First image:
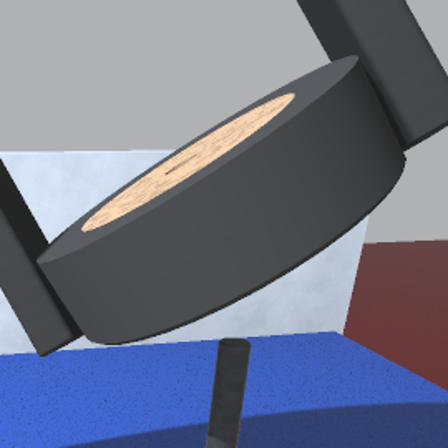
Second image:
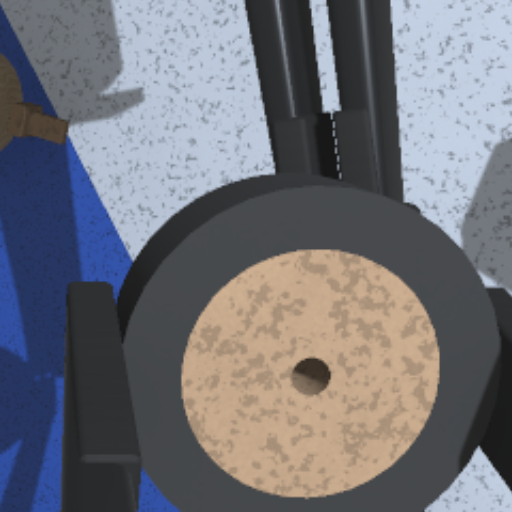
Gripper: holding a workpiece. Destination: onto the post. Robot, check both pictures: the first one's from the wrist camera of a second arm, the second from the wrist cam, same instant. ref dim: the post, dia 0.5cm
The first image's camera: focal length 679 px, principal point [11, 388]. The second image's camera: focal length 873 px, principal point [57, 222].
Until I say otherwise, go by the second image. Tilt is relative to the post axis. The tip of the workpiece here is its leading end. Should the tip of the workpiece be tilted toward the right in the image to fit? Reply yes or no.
yes
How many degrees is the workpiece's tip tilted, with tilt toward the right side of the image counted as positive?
-35°
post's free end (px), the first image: [235, 341]
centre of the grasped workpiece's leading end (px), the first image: [229, 251]
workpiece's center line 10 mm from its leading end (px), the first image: [197, 193]
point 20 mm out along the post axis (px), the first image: [252, 210]
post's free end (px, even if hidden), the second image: [292, 312]
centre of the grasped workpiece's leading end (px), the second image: [279, 341]
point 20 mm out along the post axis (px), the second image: [247, 350]
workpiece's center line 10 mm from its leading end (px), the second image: [299, 364]
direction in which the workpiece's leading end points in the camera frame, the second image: [-0.03, -0.17, 0.98]
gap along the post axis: 13.9 mm
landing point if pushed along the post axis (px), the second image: [308, 315]
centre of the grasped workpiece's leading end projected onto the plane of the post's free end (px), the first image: [218, 340]
